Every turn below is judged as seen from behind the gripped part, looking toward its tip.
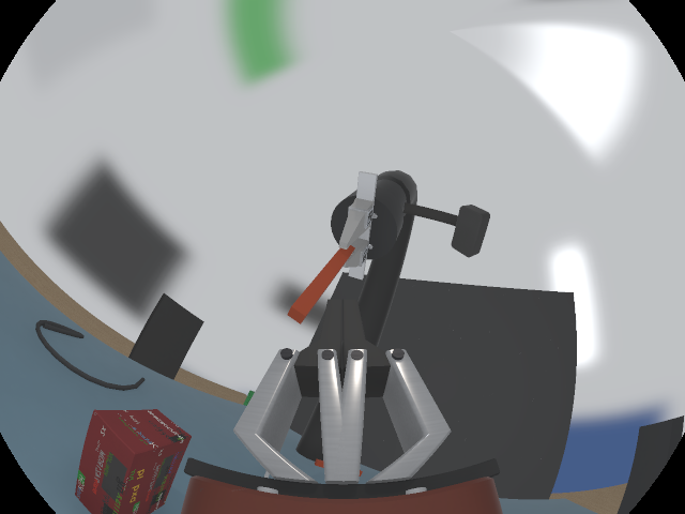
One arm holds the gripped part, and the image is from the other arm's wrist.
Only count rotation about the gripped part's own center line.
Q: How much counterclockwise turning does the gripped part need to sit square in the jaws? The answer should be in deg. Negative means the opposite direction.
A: -22

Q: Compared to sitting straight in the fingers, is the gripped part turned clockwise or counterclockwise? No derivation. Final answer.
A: Counterclockwise
